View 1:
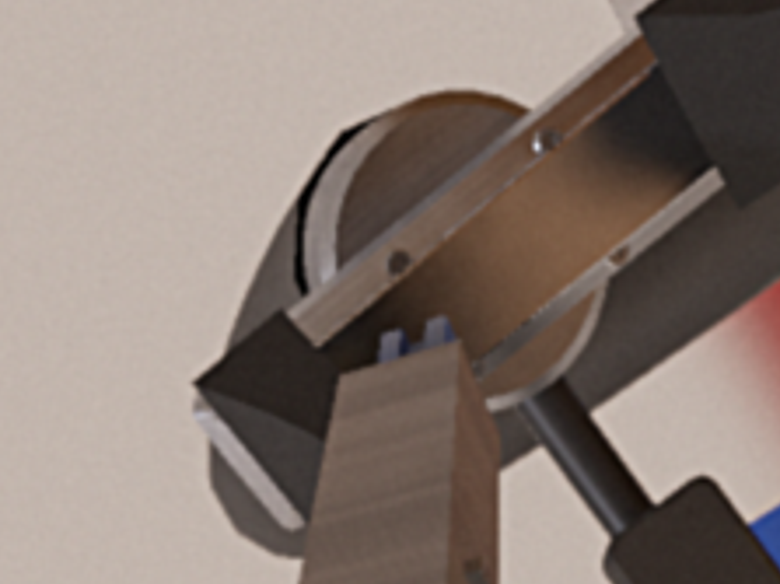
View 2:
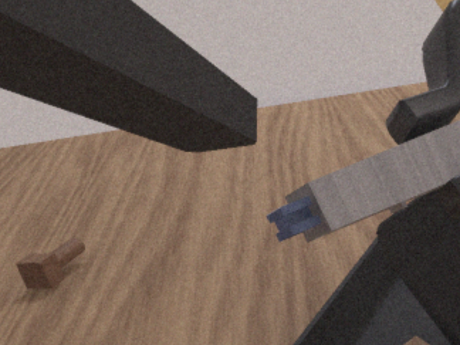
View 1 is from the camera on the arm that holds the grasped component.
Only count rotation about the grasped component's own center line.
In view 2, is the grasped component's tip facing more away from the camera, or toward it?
toward
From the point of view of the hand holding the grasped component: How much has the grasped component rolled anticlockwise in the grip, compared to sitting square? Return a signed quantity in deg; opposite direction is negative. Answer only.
17.4
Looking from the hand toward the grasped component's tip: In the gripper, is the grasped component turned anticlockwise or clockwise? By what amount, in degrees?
anticlockwise, 17.4°
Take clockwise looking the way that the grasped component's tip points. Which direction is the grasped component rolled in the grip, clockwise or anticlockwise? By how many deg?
anticlockwise, 17.4°
